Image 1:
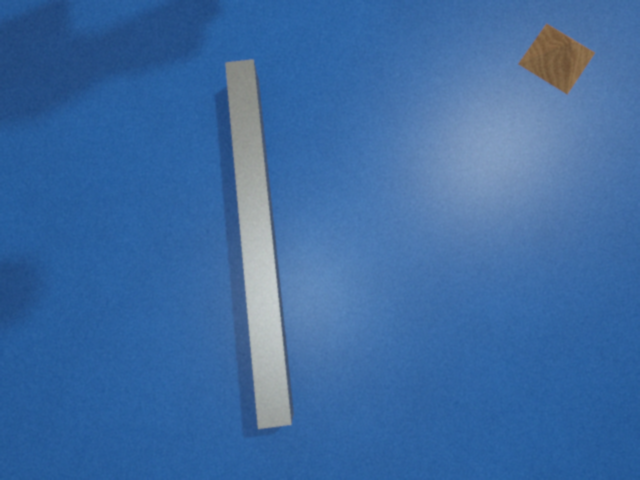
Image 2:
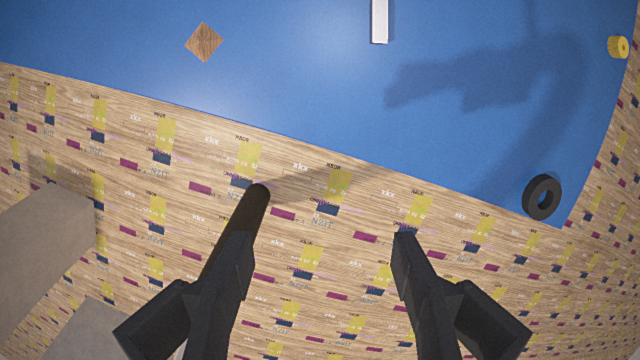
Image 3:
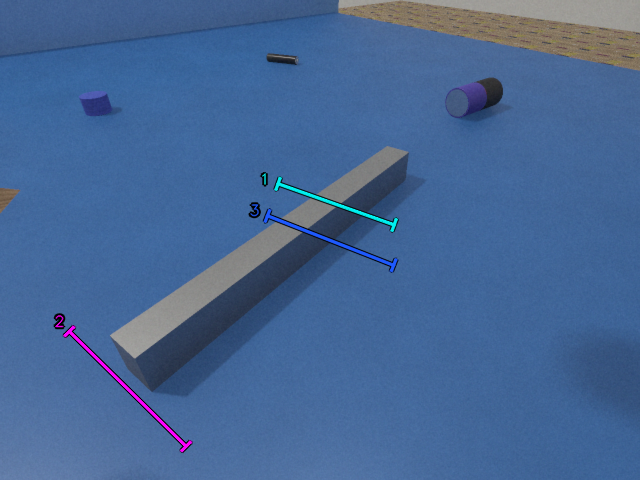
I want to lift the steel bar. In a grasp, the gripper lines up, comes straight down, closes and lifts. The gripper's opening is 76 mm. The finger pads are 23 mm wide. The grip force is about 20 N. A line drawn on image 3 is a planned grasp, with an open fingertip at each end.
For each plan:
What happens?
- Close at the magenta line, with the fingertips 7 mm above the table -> It swings in the fingers, since they grip too far from its center of mass.
